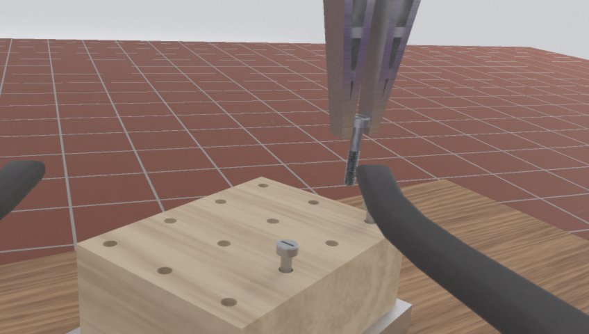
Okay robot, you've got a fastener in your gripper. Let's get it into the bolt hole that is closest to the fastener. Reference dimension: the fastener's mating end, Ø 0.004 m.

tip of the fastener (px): (349, 184)
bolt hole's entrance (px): (331, 243)
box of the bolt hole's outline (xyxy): [325, 240, 338, 246]
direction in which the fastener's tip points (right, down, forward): [-0.12, 0.95, 0.29]
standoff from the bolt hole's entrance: 26.0 mm
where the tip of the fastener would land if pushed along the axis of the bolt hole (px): (342, 251)
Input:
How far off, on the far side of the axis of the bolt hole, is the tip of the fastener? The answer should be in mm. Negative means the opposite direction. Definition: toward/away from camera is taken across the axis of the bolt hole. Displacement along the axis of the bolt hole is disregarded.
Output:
-6.1
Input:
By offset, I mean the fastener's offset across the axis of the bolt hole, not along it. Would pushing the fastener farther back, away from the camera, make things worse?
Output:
No
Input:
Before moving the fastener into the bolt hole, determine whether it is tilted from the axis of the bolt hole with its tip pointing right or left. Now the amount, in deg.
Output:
left, 2.7°
